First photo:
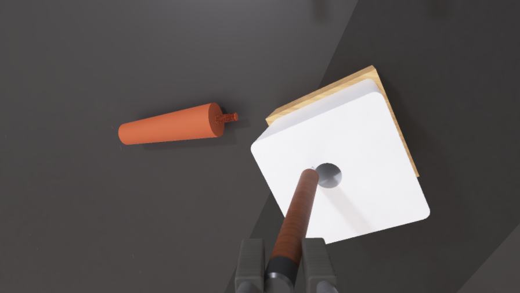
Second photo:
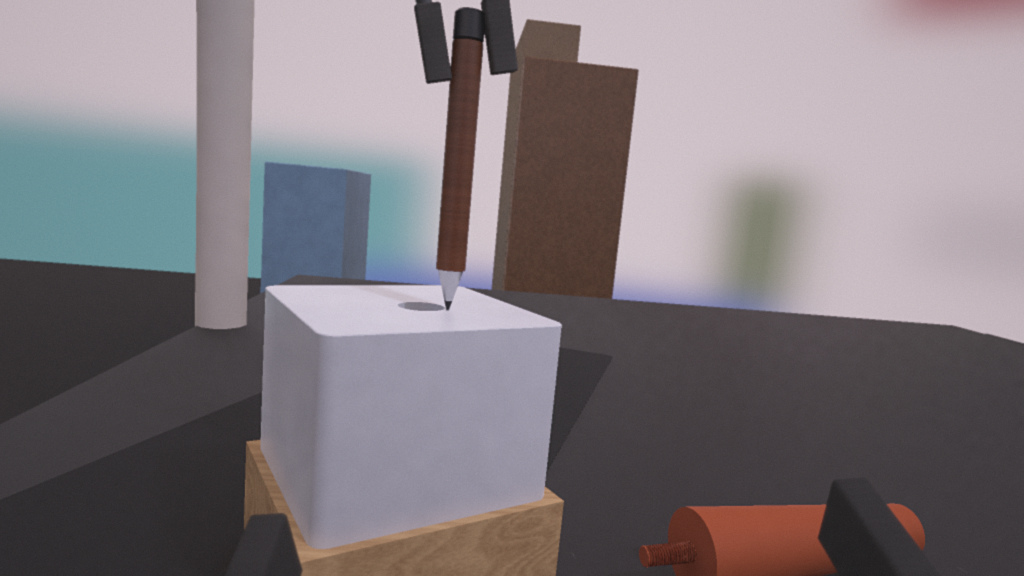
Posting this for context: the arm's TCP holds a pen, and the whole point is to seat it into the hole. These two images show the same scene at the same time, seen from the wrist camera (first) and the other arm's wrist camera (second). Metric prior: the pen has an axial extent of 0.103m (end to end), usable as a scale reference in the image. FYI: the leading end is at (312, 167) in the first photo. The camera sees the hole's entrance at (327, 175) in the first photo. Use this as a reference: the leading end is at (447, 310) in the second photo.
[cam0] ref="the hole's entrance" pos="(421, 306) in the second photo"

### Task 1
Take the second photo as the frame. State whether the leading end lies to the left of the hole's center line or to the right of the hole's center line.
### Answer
Right
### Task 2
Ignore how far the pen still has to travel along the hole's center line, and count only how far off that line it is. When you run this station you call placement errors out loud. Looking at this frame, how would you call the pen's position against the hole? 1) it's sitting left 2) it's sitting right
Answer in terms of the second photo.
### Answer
2
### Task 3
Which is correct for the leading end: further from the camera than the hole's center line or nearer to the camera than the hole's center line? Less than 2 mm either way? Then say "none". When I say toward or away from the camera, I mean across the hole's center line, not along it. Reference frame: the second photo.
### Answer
Nearer
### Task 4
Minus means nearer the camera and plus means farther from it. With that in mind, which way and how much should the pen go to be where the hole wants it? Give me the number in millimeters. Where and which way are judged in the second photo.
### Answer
+5 mm
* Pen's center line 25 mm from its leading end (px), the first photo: (307, 184)
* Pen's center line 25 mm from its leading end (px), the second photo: (452, 241)
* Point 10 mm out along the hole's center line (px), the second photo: (423, 279)
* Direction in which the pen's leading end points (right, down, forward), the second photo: [-0.09, 0.99, 0.15]
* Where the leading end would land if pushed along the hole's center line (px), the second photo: (447, 310)
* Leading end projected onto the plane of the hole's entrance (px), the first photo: (312, 167)
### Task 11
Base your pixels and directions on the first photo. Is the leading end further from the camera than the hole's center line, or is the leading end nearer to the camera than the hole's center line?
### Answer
Nearer
